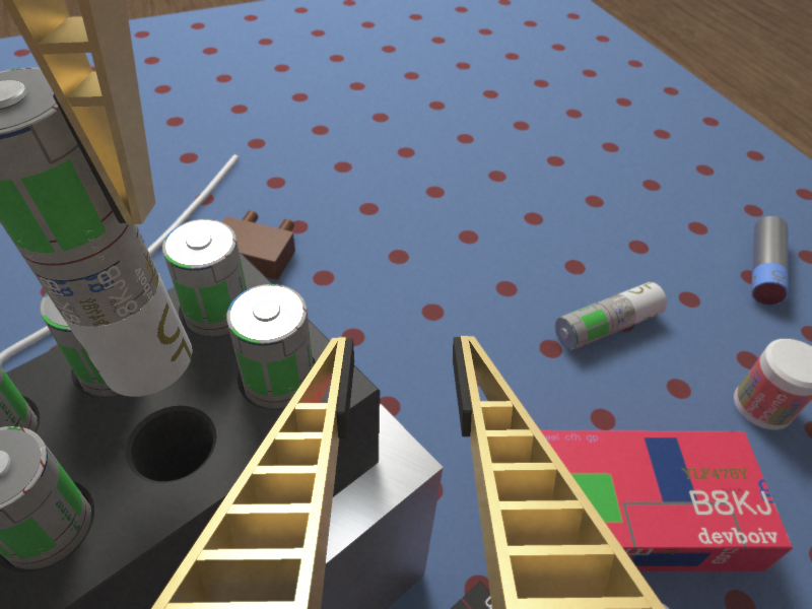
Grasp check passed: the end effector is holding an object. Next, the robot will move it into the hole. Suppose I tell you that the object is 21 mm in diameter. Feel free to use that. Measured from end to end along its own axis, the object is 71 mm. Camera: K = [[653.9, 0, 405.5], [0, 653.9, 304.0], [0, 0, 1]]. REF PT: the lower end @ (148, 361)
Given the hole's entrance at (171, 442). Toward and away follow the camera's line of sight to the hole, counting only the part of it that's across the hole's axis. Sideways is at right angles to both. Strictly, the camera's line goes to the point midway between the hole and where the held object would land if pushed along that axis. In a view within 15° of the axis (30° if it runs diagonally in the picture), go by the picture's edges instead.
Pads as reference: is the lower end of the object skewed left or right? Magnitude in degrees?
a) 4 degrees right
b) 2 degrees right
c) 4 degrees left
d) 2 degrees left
c
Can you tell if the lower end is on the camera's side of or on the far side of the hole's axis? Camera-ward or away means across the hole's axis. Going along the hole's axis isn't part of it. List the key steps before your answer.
Lower end at (148, 361), hole at (171, 442)
Gap along the axis ≈ 32.3 mm
Pushed straight in, it lands at (178, 430)
Its miss has a component of 8.2 px away from the camera
Scale that way ≈ 3.01 px/mm
Offset = 8.2 / 3.01 = 2.7 mm
So: far side
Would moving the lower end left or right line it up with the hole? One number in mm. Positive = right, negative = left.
-2.7
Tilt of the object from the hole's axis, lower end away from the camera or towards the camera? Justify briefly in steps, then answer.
If it were straight, the object would be seen about 41° from end-on
It's seen about 43° from end-on
Its rear end leans 43 - 41 = 2° away from the camera, so its lower end points towards the camera
So: towards
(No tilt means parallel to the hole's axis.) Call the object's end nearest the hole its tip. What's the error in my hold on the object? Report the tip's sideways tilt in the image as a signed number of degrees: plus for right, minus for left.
4°
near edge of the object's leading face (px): (161, 391)
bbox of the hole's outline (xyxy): [129, 408, 212, 479]
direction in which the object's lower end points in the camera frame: [0.04, 0.67, 0.74]
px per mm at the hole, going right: 4.0
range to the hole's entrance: 19.4 cm
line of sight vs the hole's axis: 34 degrees
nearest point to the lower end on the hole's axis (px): (140, 373)
